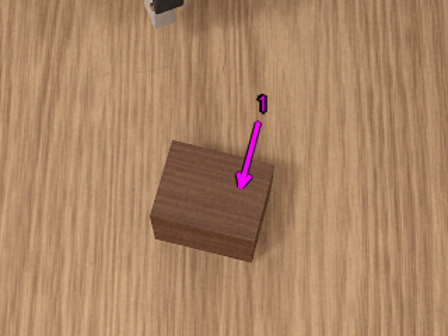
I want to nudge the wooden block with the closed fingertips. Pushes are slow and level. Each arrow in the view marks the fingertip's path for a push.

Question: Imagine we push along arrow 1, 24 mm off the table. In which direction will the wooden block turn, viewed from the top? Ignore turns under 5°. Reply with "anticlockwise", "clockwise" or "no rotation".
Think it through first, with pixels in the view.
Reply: The push goes from [258, 123] to [241, 186].
In the view, it goes mostly down.
The center of mass is at [213, 202].
The push's line passes right of the center of mass.
Pushing down, right of the center of mass, turns it clockwise.
Answer: clockwise
